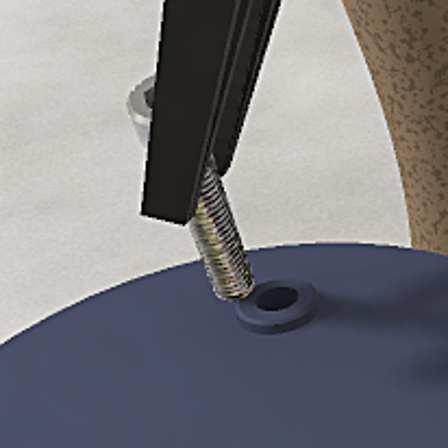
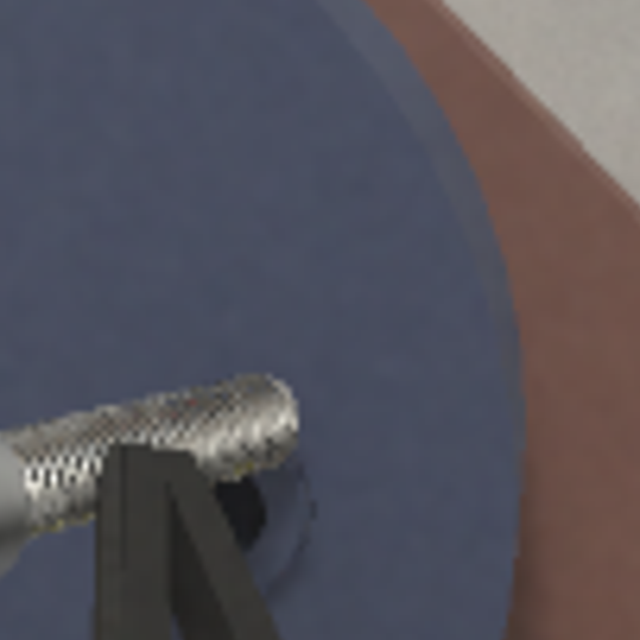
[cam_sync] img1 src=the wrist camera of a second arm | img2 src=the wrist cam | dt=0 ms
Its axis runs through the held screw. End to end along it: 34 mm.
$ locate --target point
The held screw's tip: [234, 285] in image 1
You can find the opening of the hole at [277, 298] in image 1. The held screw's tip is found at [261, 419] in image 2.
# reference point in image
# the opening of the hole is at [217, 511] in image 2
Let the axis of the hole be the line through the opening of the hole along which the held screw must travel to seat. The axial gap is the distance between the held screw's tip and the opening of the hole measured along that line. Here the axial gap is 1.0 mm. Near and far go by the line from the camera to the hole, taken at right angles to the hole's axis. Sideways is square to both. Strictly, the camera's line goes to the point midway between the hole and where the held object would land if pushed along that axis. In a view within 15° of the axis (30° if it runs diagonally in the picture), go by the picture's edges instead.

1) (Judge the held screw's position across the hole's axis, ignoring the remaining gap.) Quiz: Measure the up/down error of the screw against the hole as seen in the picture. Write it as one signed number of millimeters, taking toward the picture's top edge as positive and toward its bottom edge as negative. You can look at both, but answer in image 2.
+5 mm

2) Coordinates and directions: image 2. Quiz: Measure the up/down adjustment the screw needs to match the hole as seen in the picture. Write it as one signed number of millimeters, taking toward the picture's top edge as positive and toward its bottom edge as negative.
-5 mm

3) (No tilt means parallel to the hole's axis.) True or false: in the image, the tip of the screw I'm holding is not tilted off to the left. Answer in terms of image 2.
True
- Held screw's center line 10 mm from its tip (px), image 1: [217, 237]
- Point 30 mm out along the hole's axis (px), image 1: [237, 73]
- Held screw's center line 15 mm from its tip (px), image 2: [116, 458]
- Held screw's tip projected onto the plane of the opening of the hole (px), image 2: [263, 416]
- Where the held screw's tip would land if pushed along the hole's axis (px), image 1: [236, 292]

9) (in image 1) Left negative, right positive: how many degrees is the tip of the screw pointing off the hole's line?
4.7°

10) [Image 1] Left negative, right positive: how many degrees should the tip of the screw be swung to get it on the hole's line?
-4.7°
